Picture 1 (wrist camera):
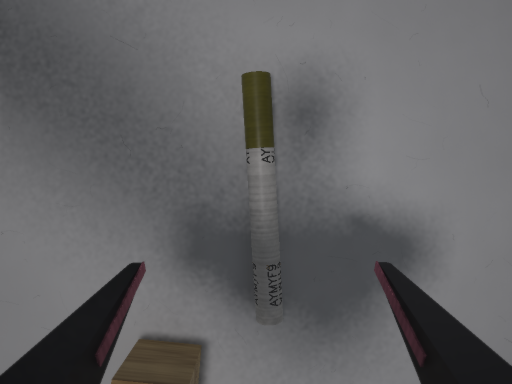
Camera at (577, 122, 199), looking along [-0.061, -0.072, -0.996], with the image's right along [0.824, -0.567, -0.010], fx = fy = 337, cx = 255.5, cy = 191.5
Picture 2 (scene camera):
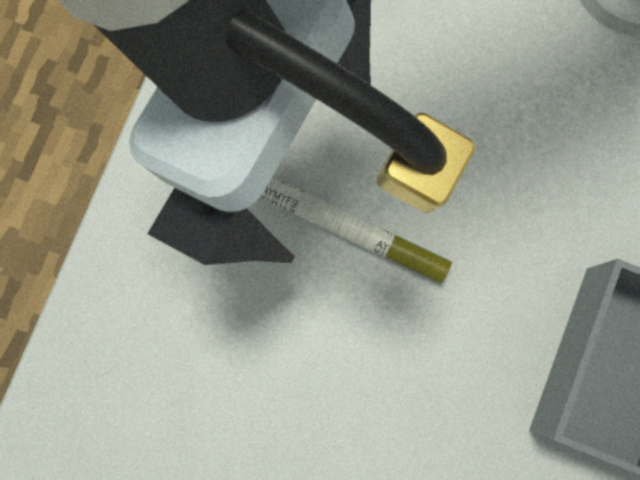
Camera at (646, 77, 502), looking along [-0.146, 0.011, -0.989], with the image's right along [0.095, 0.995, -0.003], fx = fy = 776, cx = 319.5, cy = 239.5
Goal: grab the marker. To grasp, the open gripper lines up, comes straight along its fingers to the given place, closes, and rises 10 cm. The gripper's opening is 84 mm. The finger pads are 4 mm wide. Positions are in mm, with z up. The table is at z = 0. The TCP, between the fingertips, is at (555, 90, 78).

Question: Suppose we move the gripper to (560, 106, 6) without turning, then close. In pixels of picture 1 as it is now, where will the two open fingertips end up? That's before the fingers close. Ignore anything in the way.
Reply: (177, 199) and (324, 199)

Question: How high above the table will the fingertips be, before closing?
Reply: 6 mm

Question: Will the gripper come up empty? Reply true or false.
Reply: false
